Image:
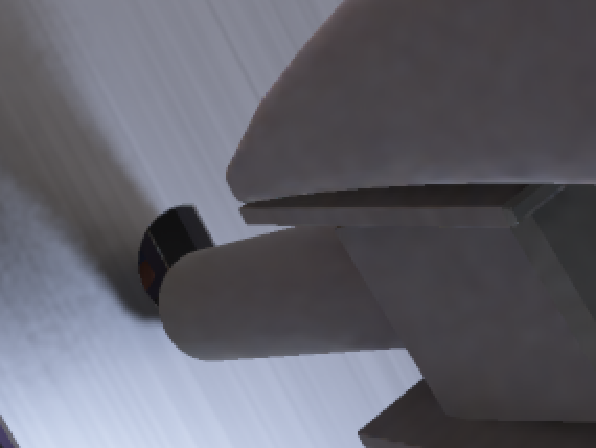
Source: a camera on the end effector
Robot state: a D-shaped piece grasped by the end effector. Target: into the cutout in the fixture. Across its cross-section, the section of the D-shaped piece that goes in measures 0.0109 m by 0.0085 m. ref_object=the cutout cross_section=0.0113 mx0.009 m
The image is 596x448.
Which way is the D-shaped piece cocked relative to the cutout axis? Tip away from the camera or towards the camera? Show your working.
If it were straight, the D-shaped piece would be seen about 29° from end-on
It's seen about 24° from end-on
Its rear end leans 29 - 24 = 5° towards the camera, so its tip points away from the camera
Answer: Away
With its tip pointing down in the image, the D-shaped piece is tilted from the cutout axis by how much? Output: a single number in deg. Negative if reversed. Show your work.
Tip at (206, 305)
50 mm back along its center line: (511, 257)
If it were straight, that would be at (560, 347)
The difference has a component of 85.2 px up in the image
At about 15.05 px/mm, that's 85.2 / 15.05 = 5.7 mm
Its rear end leans asin(5.7 / 50) = 7° that way, so its tip points down in the image
Answer: 7
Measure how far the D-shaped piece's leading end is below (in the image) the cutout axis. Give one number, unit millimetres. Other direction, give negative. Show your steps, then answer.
Tip at (206, 305), cutout at (189, 261)
Gap along the axis ≈ 4.9 mm
Pushed straight in, it lands at (183, 302)
Its miss has a component of 41.7 px down in the image
Scale that way ≈ 9.9 px/mm
Offset = 41.7 / 9.9 = 4.2 mm
Answer: 4.2
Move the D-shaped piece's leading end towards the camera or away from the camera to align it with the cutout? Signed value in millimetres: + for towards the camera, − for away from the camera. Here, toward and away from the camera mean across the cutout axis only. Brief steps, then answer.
Tip at (206, 305), cutout at (189, 261)
Gap along the axis ≈ 4.9 mm
Pushed straight in, it lands at (183, 302)
Its miss has a component of 1.9 px towards the camera
Scale that way ≈ 8.74 px/mm
Offset = 1.9 / 8.74 = 0.2 mm
Answer: -0.2
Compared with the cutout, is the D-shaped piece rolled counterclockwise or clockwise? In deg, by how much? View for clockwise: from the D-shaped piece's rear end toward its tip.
0°
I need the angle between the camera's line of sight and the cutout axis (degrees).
28
